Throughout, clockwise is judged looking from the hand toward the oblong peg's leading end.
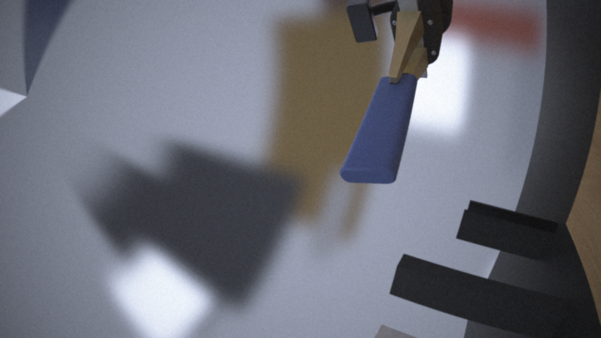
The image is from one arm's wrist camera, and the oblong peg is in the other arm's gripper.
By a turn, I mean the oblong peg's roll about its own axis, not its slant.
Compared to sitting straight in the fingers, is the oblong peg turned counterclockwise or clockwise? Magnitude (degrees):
Clockwise, 6°
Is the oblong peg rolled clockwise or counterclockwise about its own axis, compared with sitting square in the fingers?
Clockwise
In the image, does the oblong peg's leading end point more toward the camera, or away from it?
Toward
